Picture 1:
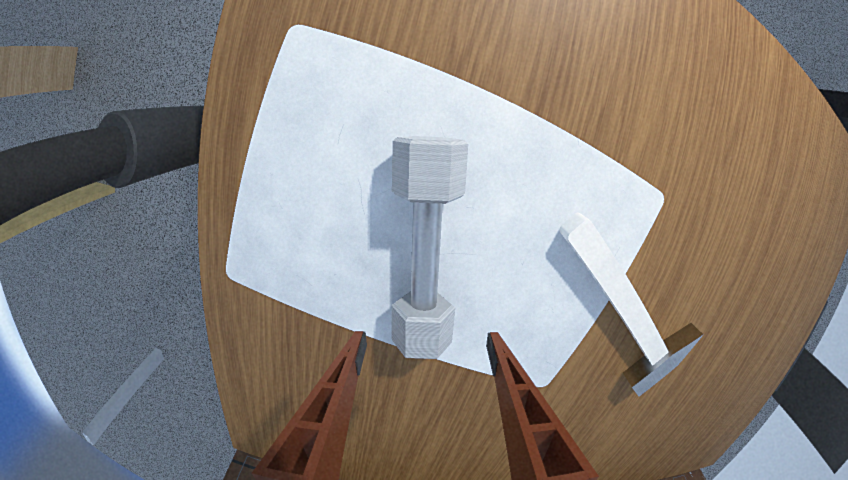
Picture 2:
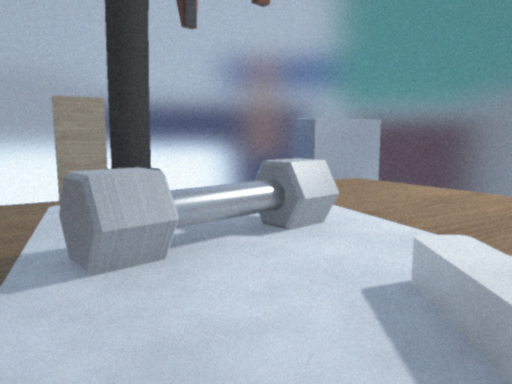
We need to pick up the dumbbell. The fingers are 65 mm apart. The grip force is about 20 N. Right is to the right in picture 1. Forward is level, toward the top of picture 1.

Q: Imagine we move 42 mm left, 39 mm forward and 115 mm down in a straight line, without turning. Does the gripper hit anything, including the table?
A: Yes.
